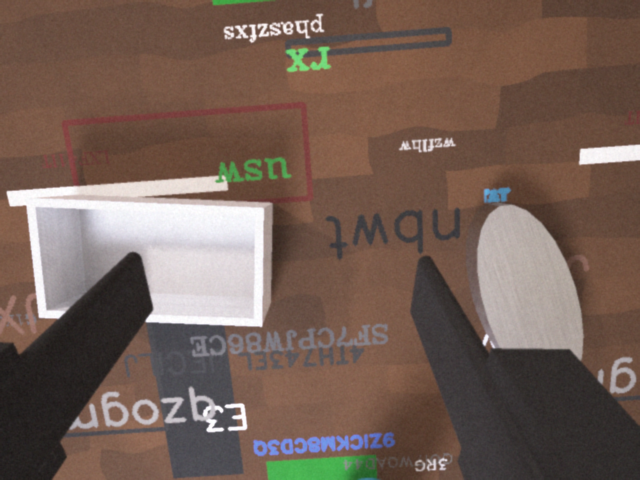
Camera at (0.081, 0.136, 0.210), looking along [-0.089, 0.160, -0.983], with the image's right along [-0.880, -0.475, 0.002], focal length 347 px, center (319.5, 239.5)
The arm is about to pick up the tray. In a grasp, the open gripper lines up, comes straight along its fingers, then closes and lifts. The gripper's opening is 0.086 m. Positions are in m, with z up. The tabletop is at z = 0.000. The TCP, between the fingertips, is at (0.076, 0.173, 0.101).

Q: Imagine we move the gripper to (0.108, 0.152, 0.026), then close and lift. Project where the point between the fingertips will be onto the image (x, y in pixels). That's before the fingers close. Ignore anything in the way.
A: (260, 177)

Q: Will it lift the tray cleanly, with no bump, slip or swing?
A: No.
